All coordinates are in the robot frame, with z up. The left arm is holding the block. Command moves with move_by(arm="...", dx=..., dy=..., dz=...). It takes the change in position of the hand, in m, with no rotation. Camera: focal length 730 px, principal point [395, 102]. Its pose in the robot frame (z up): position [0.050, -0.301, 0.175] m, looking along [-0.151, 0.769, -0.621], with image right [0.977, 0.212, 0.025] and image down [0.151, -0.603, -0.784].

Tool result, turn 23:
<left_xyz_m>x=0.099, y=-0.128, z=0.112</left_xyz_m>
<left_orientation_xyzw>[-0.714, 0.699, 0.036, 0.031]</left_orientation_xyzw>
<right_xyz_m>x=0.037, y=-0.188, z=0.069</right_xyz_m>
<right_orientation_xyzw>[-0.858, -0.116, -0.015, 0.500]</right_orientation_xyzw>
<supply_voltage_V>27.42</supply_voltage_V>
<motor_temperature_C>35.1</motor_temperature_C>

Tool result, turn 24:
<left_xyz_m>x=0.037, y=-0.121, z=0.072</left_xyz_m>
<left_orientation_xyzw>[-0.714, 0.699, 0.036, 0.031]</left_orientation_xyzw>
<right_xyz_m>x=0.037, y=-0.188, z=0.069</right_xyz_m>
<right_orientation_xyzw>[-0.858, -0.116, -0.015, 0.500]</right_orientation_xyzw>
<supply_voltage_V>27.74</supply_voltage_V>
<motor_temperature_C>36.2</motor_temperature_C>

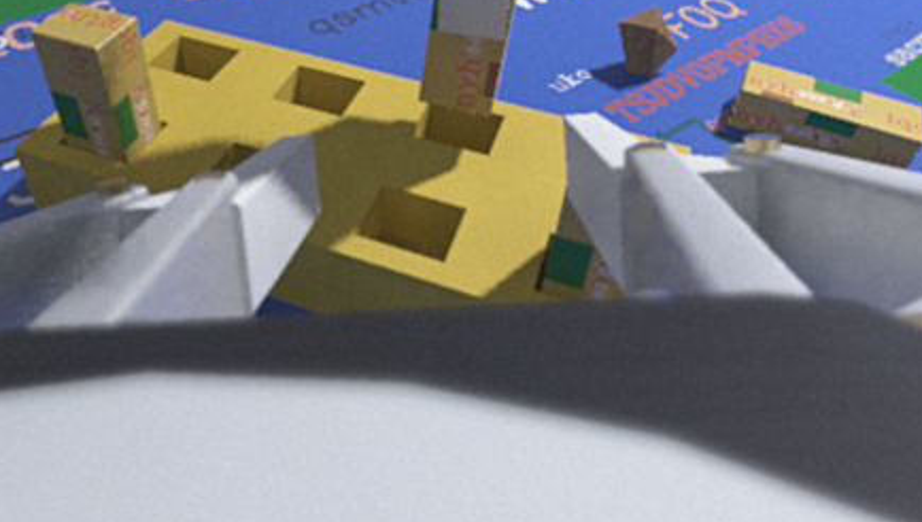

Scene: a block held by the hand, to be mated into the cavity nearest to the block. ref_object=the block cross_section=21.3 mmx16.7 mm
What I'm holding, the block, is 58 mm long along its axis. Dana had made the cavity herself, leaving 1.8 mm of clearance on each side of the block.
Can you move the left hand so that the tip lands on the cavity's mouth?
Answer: move_by(arm="left", dx=0.001, dy=0.002, dz=-0.013)
